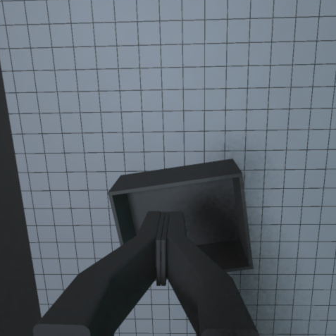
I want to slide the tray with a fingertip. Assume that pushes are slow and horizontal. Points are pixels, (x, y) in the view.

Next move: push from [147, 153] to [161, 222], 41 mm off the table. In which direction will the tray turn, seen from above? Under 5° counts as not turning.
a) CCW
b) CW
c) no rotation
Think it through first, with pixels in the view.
In the view, it goes mostly down.
The center of mass is at [182, 216]. Projected to the push's height, it's at [182, 223].
The push's line passes left of the center of mass.
Pushing down, left of the center of mass, turns it counterclockwise.
Answer: a
